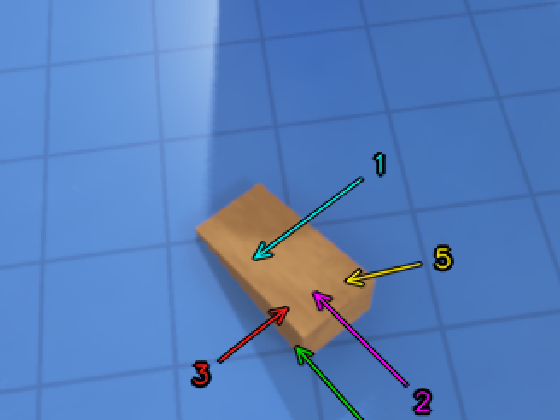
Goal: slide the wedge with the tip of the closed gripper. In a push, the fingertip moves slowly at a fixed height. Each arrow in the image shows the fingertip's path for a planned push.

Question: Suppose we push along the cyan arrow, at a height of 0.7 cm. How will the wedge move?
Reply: It slides, and turns counterclockwise by about 40° (seen from above).

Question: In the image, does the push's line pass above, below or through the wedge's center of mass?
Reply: Above it

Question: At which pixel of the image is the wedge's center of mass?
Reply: [294, 275]

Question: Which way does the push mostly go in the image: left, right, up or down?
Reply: left
